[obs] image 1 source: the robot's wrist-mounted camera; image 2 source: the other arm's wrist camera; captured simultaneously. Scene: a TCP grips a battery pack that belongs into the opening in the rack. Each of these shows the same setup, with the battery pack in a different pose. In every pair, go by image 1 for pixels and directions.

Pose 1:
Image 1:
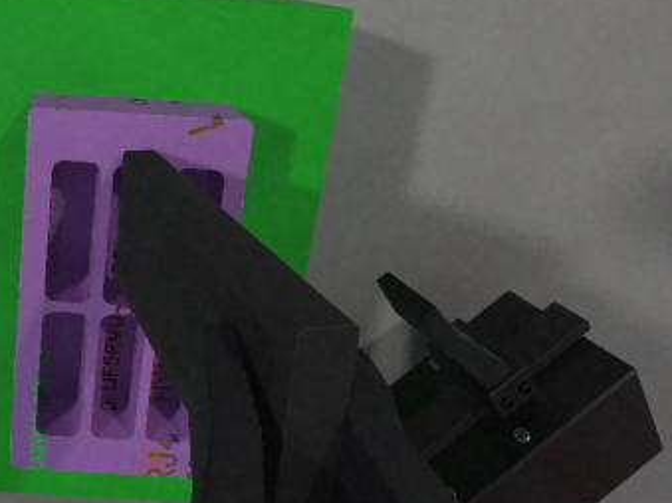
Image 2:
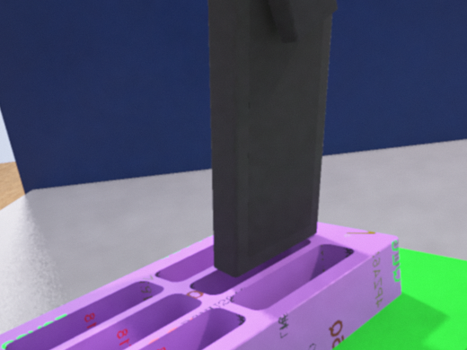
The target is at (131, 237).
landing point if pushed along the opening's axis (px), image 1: (134, 215)

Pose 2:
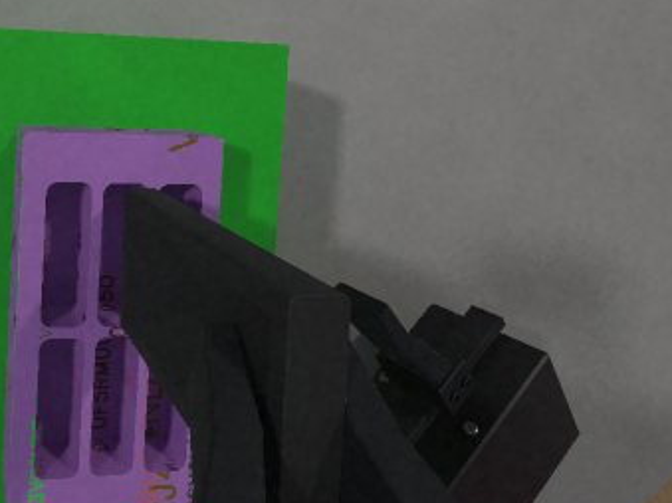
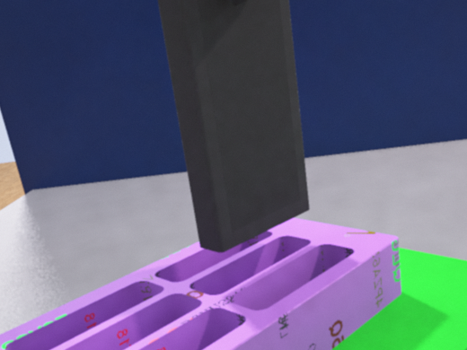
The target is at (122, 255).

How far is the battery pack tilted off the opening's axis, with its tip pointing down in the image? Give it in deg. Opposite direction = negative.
+1
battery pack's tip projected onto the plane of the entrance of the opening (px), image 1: (128, 246)

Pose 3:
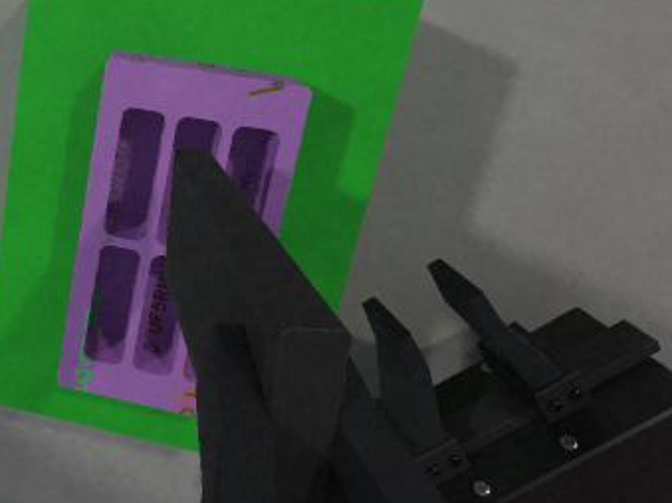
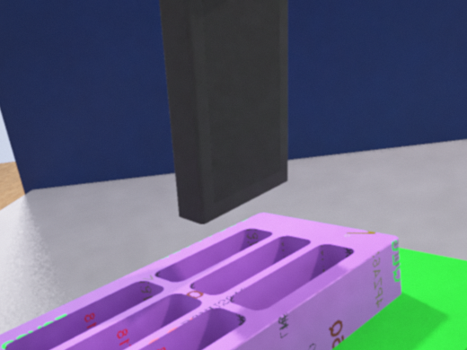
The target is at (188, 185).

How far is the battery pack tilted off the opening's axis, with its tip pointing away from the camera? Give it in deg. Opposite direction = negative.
-2
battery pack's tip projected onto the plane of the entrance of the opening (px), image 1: (183, 189)
